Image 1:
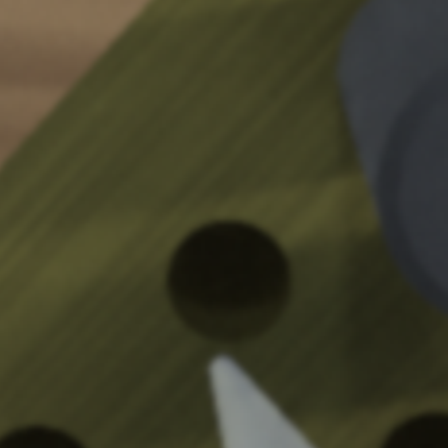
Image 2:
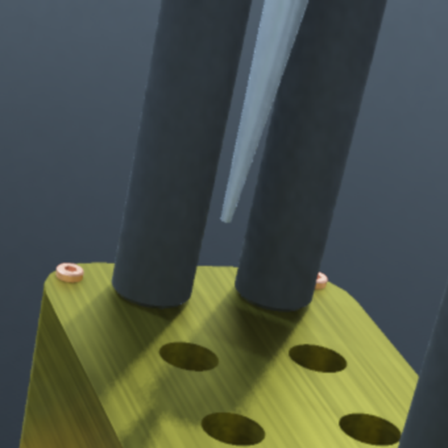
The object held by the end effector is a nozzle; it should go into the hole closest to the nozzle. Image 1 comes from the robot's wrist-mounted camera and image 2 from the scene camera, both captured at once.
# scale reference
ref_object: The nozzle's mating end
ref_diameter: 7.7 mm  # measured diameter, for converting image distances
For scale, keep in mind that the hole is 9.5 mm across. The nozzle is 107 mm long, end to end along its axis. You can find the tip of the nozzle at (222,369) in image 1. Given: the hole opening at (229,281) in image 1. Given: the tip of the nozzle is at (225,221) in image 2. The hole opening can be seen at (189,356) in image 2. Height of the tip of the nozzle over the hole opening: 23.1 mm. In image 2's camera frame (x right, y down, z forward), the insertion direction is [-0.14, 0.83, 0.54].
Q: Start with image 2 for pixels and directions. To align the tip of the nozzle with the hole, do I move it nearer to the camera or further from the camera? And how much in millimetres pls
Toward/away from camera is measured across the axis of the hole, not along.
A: further, 0.5 mm

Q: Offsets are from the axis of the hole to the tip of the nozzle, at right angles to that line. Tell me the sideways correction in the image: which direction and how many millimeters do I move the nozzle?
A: Left, 1.2 mm

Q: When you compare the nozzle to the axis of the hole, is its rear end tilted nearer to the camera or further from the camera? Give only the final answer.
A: further
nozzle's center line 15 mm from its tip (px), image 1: (252,429)
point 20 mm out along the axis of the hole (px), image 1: (222,339)
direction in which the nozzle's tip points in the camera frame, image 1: [-0.20, -0.28, 0.94]
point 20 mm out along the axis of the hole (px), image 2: (213,237)
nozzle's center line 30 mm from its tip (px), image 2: (281,16)
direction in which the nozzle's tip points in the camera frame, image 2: [-0.22, 0.88, 0.43]
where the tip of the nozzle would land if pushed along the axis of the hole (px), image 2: (196,359)
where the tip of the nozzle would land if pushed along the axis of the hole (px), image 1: (230,298)
